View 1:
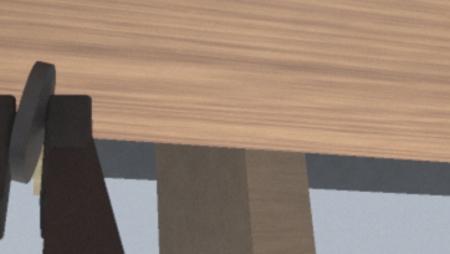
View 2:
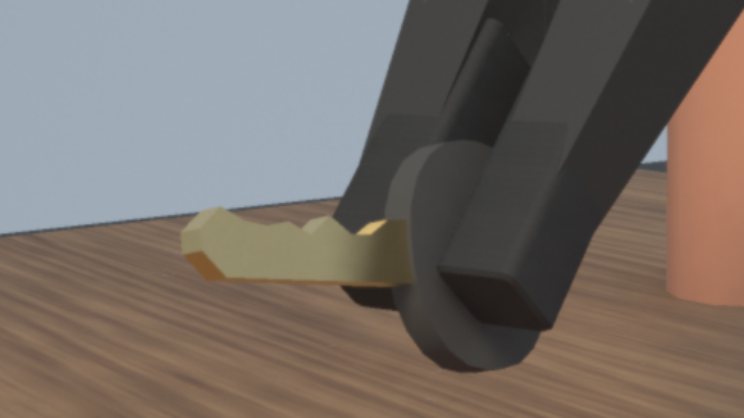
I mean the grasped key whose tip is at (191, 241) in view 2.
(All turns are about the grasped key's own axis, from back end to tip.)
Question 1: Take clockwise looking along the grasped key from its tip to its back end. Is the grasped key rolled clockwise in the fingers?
No
